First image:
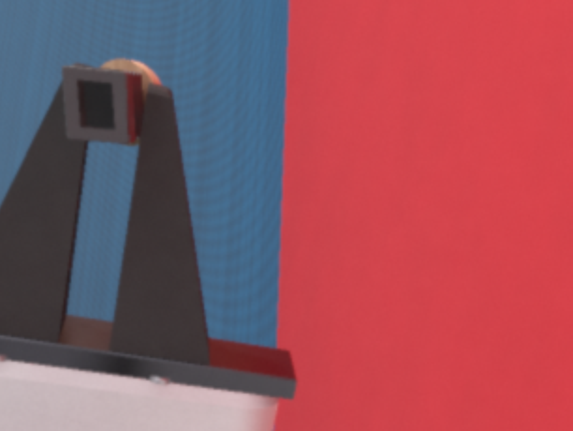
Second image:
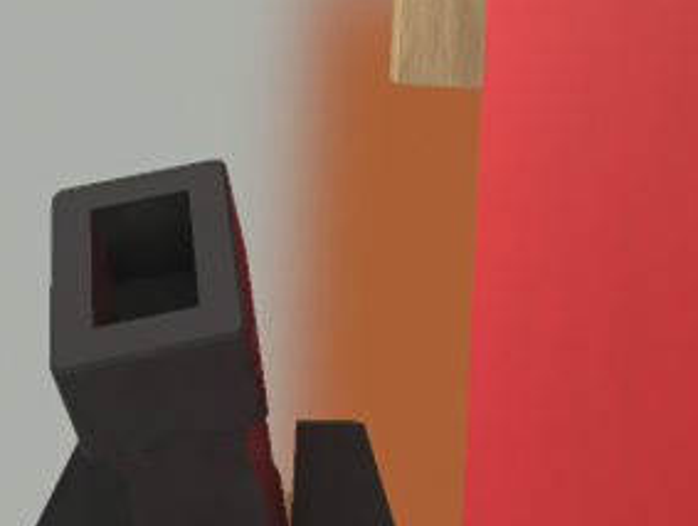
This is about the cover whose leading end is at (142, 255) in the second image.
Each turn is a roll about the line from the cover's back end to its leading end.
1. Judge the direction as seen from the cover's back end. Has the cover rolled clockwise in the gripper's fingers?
Yes
